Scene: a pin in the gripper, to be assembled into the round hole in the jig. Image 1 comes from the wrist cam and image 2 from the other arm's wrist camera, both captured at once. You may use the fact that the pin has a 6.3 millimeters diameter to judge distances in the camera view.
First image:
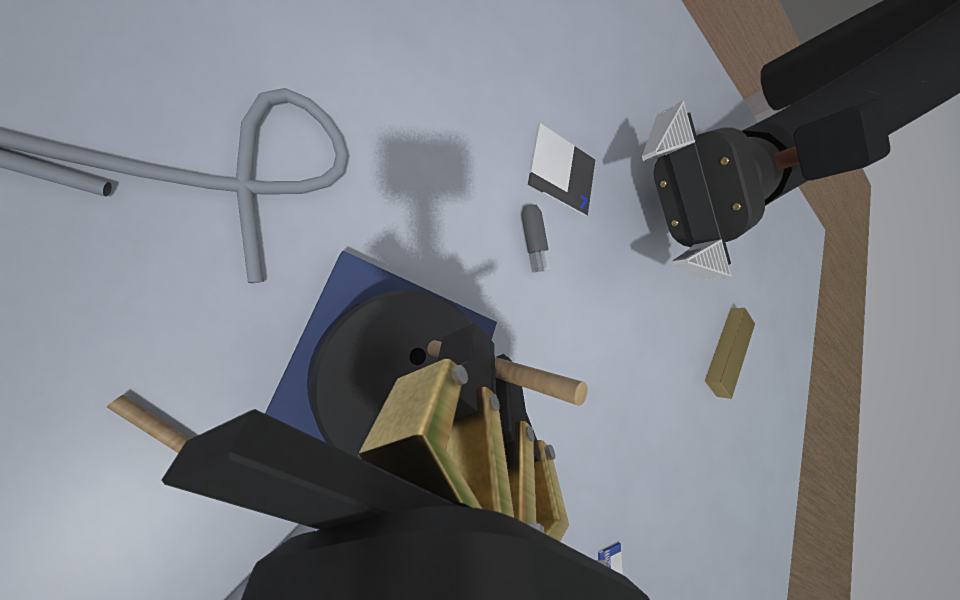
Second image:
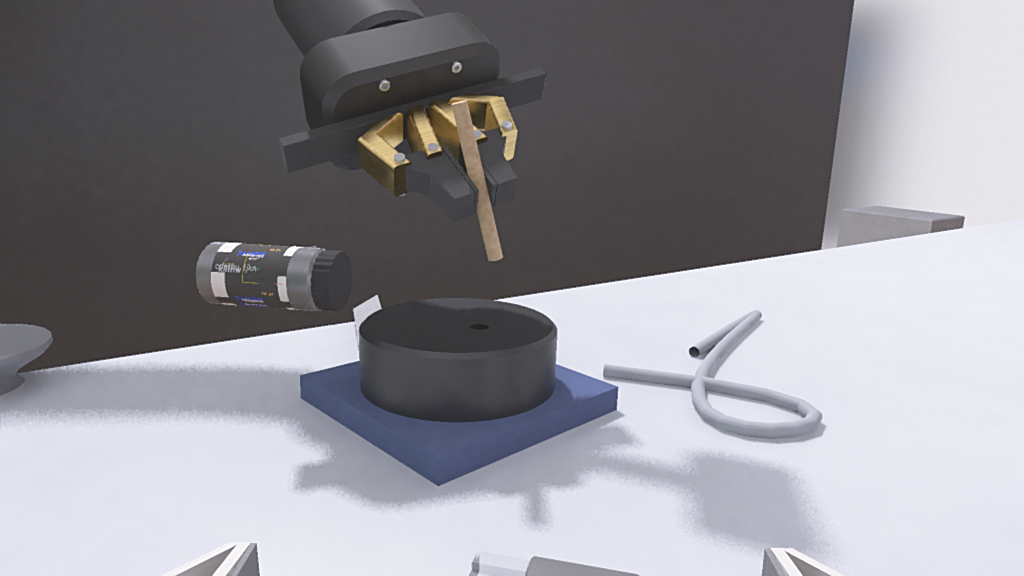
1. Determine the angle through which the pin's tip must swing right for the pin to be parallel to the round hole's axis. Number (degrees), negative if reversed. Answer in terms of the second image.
-14
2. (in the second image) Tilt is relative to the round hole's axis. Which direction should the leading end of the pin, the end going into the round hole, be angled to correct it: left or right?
left
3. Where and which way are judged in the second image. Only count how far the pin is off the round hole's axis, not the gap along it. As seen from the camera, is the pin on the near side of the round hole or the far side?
far
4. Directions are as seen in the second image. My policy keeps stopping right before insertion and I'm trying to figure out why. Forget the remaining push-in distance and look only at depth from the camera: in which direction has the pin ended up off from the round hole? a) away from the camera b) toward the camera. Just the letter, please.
a
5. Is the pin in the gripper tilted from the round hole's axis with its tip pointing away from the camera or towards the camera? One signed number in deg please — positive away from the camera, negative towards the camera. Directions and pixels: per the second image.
8
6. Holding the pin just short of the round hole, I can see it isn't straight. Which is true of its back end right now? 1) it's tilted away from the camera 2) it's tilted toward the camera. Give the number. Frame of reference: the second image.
2
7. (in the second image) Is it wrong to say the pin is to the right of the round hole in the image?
No
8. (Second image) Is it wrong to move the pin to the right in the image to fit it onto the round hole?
Yes
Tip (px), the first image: (434, 348)
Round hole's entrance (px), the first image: (417, 356)
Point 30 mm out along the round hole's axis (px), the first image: (442, 360)
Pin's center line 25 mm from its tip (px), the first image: (475, 360)
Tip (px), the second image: (495, 258)
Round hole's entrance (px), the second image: (479, 326)
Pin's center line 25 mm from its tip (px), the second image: (482, 202)
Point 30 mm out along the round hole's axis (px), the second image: (480, 259)
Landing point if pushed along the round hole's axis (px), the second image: (493, 326)
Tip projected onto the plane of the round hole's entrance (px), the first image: (409, 346)
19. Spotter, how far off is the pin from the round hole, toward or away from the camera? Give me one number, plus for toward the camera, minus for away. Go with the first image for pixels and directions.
+4.7 mm
